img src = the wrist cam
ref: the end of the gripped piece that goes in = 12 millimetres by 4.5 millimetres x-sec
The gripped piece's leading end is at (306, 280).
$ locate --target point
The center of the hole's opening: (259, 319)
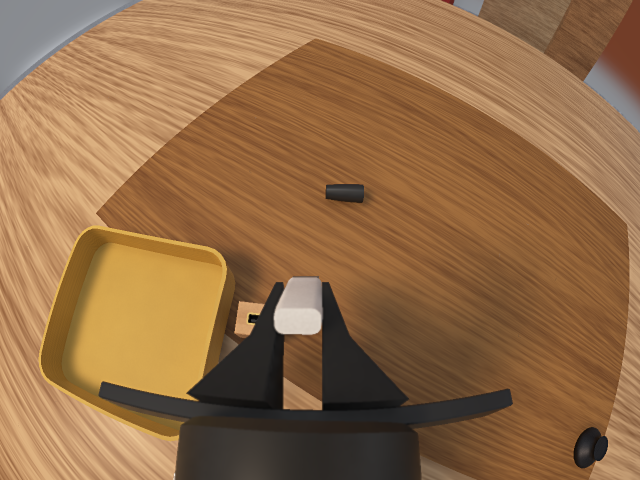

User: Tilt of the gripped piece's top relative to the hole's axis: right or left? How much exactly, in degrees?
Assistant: left, 3 deg

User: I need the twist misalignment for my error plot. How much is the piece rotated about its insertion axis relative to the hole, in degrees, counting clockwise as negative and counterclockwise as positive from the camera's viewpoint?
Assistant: 5°

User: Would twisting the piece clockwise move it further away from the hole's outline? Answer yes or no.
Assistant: No

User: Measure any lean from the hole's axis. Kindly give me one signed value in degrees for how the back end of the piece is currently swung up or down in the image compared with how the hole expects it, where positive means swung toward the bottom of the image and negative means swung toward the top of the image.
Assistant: +31°

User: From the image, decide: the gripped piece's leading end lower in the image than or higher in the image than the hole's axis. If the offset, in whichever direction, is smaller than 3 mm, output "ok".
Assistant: higher

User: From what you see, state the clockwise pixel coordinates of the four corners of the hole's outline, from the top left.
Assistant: (248, 313), (270, 316), (269, 325), (247, 322)

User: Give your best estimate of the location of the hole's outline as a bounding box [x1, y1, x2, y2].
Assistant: [247, 313, 270, 325]

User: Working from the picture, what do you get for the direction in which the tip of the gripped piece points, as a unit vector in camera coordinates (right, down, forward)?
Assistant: [0.00, -0.09, 1.00]

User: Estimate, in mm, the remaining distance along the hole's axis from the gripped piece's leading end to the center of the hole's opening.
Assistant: Hard to tell from nearly end-on: about 28 to 46 mm. A look from the side would help.

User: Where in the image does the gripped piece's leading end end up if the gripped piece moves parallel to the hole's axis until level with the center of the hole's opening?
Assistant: (304, 300)

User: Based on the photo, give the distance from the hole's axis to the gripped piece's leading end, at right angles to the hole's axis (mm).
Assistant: 28 mm
